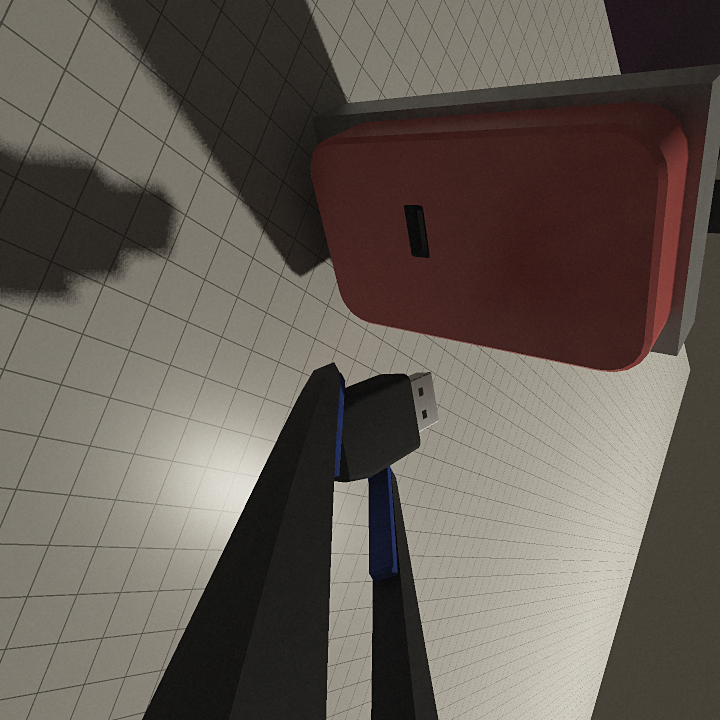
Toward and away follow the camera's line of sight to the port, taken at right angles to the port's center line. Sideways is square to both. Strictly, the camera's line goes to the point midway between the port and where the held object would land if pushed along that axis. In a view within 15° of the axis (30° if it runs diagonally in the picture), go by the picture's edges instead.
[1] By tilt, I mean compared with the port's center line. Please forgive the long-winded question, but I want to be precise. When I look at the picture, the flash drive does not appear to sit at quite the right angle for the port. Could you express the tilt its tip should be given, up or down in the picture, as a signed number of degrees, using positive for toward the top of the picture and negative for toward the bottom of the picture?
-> +14°

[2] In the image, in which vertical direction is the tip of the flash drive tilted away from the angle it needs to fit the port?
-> Down

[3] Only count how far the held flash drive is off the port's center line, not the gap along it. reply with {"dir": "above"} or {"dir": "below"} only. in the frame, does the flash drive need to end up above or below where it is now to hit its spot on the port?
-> {"dir": "above"}

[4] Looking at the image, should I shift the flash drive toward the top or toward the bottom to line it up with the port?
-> Shift it toward the top of the image.

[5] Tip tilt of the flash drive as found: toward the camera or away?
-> As found, the tip is tilted 15° away from the camera.

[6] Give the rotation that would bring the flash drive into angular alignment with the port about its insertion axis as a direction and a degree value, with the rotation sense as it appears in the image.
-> clockwise 14 deg

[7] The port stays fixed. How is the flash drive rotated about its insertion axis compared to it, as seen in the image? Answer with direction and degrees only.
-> counterclockwise 14 degrees

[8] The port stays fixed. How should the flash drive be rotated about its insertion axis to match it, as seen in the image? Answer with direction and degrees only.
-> clockwise 14 degrees

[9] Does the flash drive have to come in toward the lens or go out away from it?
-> in

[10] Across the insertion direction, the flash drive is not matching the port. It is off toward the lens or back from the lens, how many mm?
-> Back from the lens, 17.9 mm.
